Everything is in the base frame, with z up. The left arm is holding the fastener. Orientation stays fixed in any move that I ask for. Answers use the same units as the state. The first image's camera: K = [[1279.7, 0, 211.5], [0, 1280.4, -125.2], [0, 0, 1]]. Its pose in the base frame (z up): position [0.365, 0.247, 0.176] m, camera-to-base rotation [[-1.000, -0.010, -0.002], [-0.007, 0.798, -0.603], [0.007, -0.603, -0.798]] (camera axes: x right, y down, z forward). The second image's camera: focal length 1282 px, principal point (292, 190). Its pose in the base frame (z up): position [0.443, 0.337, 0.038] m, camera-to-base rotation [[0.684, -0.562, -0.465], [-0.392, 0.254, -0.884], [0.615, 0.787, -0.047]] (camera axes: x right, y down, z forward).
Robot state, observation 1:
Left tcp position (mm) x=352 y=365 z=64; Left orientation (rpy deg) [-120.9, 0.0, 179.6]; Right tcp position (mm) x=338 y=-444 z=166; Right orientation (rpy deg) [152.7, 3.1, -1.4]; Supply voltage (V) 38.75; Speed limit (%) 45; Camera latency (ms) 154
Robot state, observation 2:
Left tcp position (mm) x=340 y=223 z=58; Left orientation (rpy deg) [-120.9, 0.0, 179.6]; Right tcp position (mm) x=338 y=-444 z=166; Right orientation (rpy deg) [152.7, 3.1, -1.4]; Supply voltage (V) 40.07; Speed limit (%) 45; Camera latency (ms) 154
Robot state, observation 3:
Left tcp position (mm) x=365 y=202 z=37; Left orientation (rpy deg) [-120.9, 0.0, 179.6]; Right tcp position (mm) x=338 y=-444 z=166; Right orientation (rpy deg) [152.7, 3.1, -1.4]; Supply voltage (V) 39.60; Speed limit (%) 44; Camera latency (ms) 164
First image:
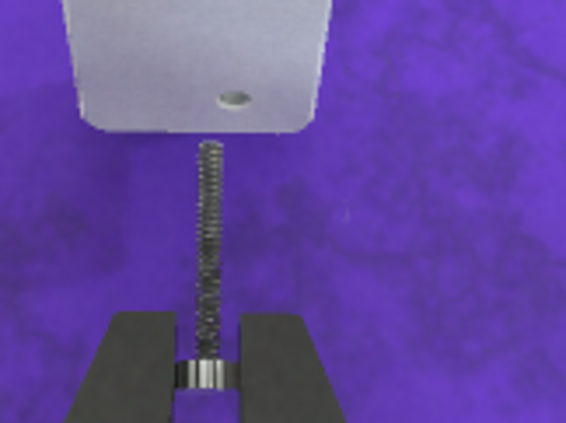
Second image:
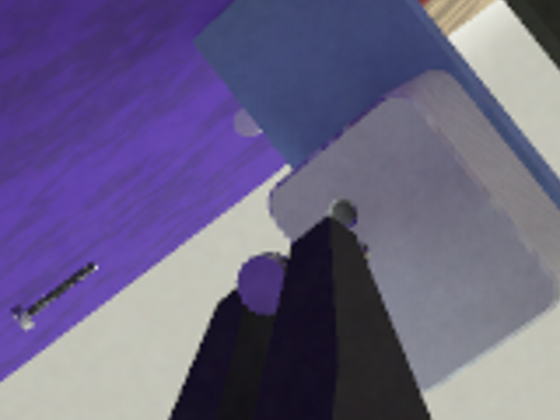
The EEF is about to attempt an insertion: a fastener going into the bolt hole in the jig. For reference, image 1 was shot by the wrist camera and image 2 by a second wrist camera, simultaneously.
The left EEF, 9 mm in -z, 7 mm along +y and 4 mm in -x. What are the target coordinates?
x=361 y=209 z=28
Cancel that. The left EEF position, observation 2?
x=340 y=223 z=58
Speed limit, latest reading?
44%
